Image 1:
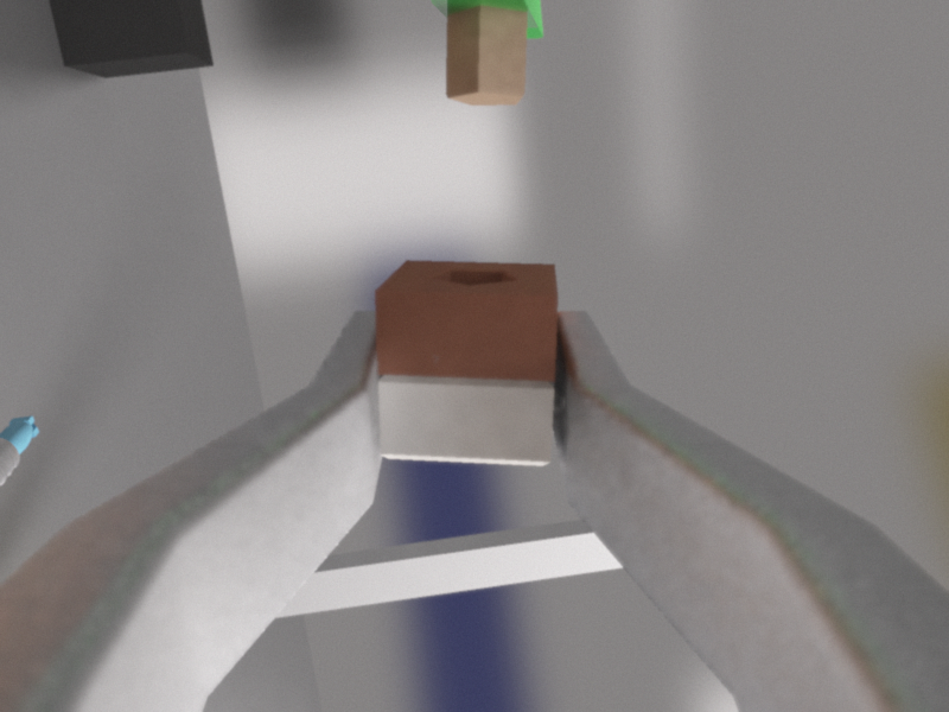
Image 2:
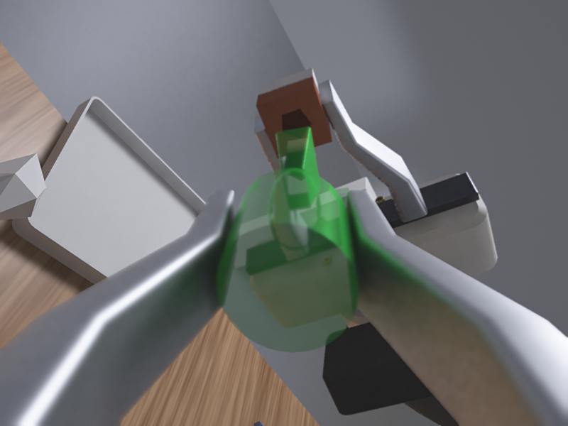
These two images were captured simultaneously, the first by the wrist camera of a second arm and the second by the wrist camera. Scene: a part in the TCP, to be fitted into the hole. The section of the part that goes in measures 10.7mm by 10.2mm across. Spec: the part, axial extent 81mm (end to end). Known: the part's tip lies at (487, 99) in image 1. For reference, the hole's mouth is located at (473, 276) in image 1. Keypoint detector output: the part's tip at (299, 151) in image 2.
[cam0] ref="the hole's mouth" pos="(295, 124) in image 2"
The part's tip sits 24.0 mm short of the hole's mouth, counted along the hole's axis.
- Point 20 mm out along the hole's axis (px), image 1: (475, 130)
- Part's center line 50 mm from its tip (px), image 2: (293, 218)
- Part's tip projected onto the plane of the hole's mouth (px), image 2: (299, 123)
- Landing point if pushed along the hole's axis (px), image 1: (484, 276)
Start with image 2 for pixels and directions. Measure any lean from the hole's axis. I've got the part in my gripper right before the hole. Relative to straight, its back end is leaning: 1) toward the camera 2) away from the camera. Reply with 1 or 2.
1
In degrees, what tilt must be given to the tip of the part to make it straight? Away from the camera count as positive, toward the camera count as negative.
-7°
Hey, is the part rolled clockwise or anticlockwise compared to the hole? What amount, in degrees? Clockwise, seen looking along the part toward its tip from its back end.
Clockwise, 8°
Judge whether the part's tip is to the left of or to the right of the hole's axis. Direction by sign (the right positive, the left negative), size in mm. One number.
2
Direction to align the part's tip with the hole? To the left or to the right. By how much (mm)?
Left, 2 mm
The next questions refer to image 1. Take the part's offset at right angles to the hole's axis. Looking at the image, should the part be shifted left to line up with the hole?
Yes
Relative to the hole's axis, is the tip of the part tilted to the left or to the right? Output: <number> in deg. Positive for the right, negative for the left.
-1
